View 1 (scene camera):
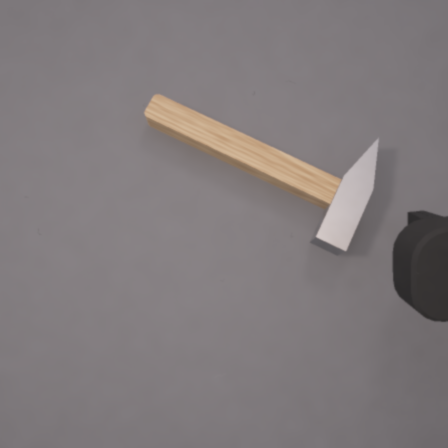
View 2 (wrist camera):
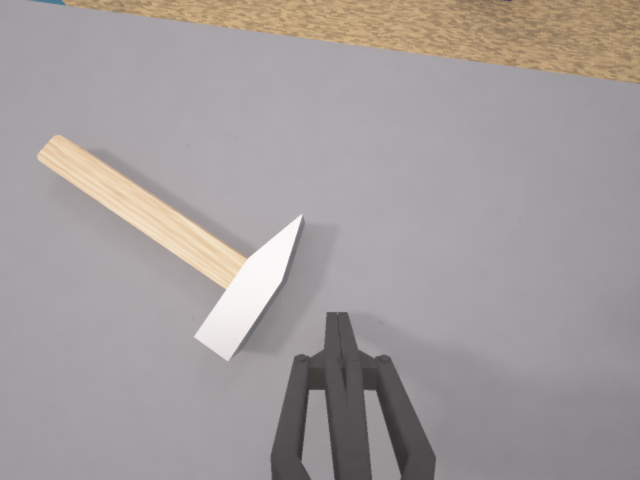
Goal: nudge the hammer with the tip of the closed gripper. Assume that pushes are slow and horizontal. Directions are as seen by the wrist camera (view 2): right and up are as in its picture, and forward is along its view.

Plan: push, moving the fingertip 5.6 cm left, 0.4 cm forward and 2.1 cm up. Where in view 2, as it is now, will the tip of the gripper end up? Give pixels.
[256, 288]

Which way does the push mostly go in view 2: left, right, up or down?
left

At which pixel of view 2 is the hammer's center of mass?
[243, 282]

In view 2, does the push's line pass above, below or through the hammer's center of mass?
Through it

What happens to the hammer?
It slides along with almost no turn.

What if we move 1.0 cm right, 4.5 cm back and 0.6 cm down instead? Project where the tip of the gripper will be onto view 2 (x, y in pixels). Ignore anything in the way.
[362, 359]

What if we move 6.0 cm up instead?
[337, 232]

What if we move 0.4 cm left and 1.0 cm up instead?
[331, 305]
